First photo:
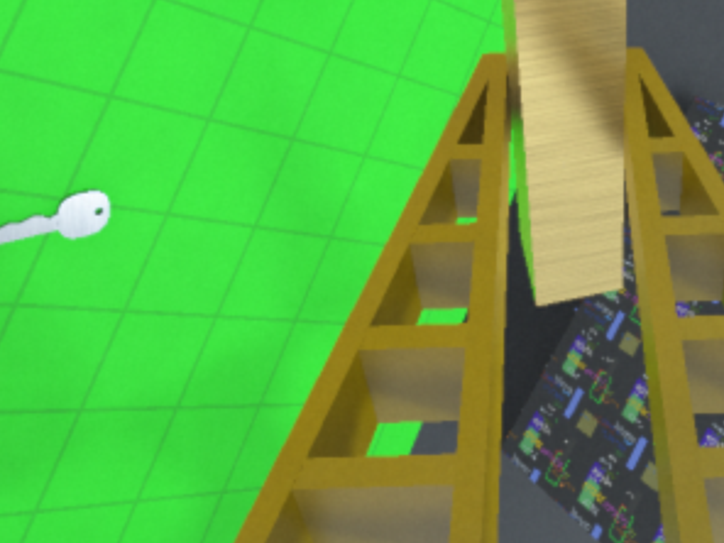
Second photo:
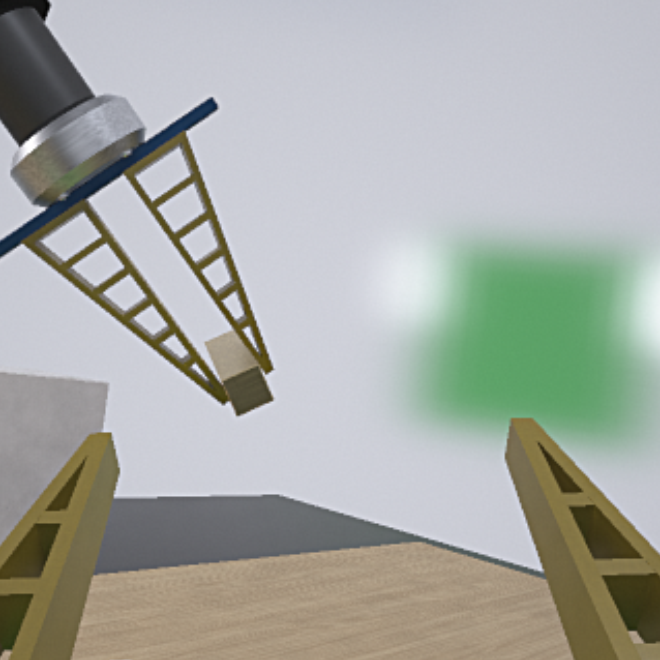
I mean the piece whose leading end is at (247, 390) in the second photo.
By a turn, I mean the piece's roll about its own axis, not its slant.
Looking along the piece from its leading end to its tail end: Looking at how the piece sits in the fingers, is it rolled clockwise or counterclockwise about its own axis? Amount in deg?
11° clockwise
